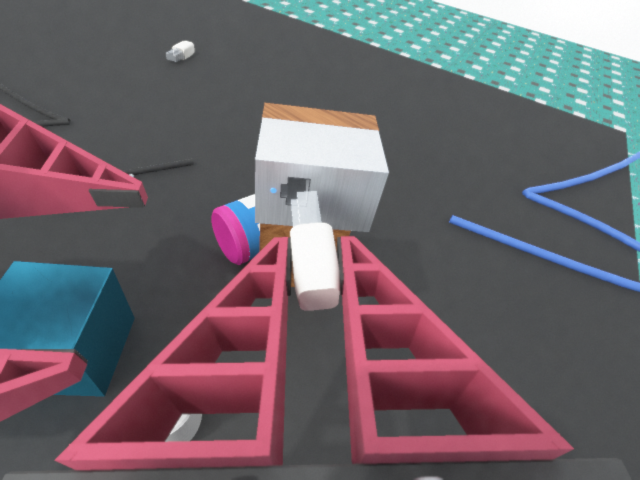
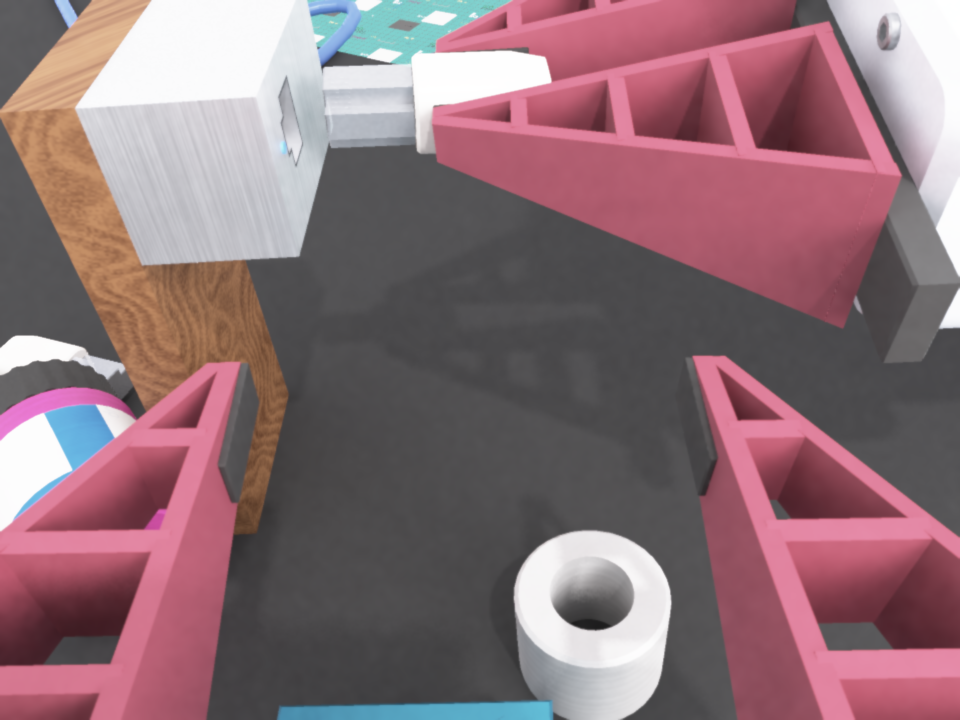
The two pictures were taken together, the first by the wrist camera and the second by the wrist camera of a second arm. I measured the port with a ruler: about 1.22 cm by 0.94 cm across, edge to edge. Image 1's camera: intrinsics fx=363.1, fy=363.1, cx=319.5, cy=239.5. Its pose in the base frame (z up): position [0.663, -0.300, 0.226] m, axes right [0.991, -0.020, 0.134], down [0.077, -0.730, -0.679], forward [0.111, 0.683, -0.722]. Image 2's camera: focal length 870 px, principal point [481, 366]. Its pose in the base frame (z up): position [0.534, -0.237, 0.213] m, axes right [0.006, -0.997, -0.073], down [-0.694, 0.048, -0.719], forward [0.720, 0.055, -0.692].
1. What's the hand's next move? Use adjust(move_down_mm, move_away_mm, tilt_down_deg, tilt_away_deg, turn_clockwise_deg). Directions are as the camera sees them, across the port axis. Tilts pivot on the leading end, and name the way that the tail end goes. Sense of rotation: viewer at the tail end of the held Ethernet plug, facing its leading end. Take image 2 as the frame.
adjust(1.8, -2.8, -1, -7, 8)
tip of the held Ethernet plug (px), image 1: [307, 203]
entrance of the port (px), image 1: [297, 192]
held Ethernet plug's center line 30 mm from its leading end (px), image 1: [316, 276]
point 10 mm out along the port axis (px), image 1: [297, 211]
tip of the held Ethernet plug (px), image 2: [326, 108]
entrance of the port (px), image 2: [291, 121]
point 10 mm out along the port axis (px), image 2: [349, 118]
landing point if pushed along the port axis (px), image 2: [293, 110]
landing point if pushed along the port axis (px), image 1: [307, 192]
